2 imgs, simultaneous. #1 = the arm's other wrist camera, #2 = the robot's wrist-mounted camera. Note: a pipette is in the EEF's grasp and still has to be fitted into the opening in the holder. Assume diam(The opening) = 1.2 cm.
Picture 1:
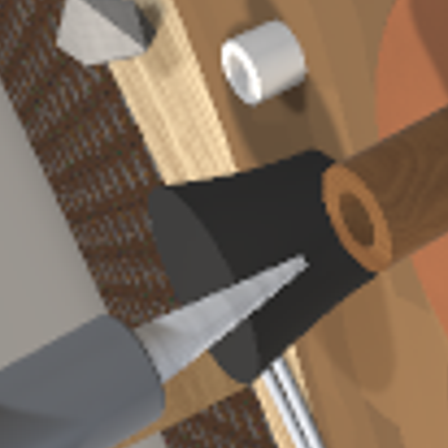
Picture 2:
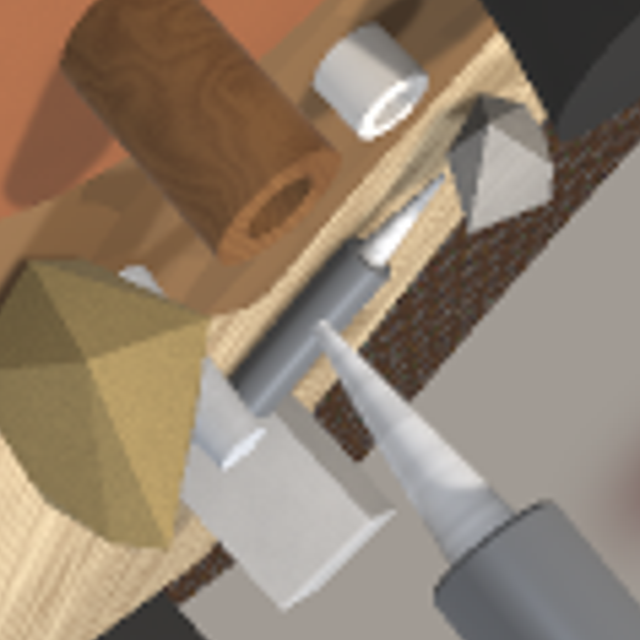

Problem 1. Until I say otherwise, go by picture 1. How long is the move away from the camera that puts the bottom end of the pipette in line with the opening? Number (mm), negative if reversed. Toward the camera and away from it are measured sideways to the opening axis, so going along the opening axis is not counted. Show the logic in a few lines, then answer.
Picture 1: tip at (301, 262), opening at (356, 219)
Picture 2: tip at (319, 325), opening at (280, 207)
Let g be the gap along the axis, d the offset away from picture 1's camera, and s the offset downward in picture 1
s ≈ 2.2 mm
In picture 1 it looks 12.1 mm out along the axis: 0.9 g + 0.43 d = 12.1
In picture 2 it looks -6.5 mm across the axis (right is positive): 0.74 d + 0.67 s = -6.5
Solving: g = 18.6 mm, d = -10.8 mm
=> +10.8
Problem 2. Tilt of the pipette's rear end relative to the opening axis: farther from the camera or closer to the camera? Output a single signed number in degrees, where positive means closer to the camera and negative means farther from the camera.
+10
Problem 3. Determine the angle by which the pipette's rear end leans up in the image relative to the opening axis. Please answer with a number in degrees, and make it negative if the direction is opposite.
-4
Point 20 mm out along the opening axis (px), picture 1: (271, 264)
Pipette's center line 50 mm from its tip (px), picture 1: (65, 403)
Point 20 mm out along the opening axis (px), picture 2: (372, 309)
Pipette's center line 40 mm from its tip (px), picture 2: (506, 567)
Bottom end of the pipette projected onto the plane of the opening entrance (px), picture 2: (230, 226)
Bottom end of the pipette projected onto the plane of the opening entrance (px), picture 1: (383, 217)
